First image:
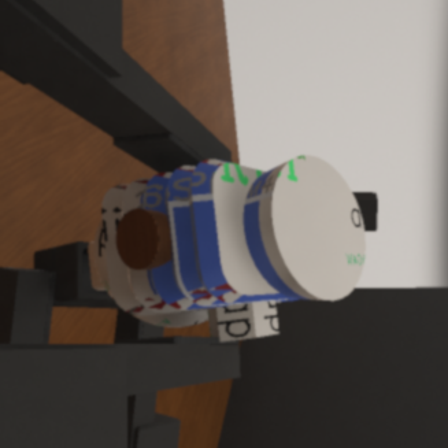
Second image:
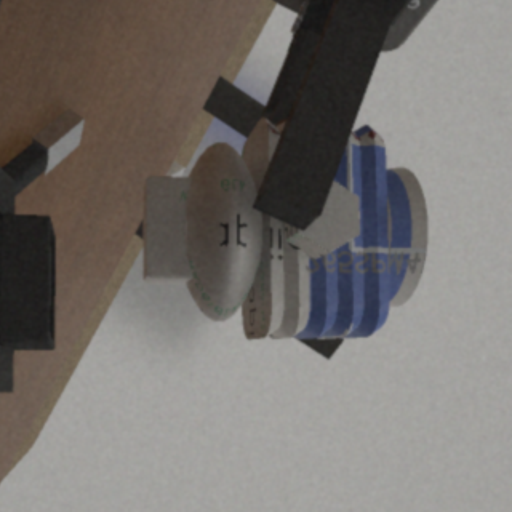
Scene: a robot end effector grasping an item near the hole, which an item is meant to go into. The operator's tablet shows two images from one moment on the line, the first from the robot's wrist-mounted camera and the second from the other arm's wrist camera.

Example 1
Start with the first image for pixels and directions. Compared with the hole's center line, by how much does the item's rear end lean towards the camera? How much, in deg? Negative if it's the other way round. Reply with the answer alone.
0
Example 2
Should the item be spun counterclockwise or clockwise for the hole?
Clockwise
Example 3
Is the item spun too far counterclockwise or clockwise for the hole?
Counterclockwise
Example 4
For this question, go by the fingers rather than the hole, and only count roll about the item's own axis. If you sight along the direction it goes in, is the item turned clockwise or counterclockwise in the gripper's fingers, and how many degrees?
Counterclockwise, 6 degrees
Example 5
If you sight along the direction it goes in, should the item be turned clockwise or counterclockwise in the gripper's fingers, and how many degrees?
Clockwise, 6 degrees
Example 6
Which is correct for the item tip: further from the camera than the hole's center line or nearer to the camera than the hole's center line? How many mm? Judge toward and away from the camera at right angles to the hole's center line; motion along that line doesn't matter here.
nearer, 14.5 mm
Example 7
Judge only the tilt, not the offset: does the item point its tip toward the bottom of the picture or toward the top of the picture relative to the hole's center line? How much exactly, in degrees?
0 deg
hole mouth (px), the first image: [122, 273]
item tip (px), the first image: [130, 266]
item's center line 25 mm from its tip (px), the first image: [190, 254]
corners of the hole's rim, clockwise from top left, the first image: [82, 246], [156, 257], [157, 297], [82, 293]
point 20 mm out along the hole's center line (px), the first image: [163, 265]
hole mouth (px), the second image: [52, 285]
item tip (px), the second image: [144, 231]
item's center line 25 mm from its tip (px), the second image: [236, 233]
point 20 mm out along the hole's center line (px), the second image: [131, 285]
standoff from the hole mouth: 23.4 mm
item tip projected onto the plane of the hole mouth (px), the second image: [52, 228]
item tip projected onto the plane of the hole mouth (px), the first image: [81, 276]
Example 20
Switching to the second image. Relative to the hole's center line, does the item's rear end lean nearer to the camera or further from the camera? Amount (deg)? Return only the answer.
0 deg
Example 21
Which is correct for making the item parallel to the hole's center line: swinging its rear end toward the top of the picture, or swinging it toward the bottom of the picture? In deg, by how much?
0 deg
